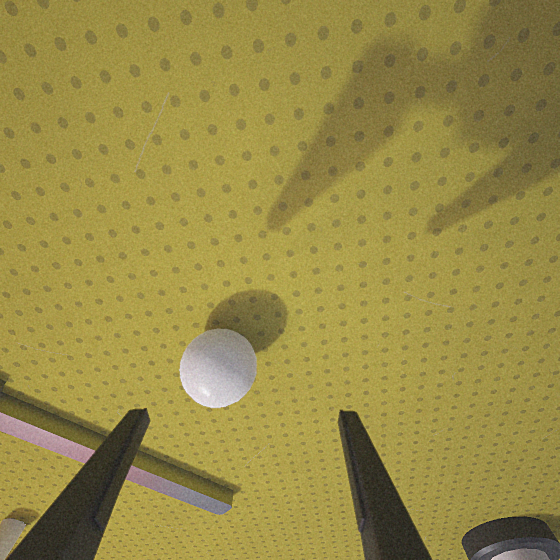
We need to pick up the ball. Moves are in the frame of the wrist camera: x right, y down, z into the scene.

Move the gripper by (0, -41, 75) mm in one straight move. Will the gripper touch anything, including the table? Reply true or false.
true

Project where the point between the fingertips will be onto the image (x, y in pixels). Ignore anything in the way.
(258, 296)

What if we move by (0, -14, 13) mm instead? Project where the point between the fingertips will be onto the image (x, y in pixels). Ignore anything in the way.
(247, 367)

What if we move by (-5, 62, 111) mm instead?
(255, 429)

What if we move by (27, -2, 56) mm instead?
(303, 365)

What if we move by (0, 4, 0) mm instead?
(243, 425)

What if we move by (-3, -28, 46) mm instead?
(248, 323)

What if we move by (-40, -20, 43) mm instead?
(178, 339)

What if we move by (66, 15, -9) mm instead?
(429, 470)

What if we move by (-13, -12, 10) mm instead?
(216, 374)
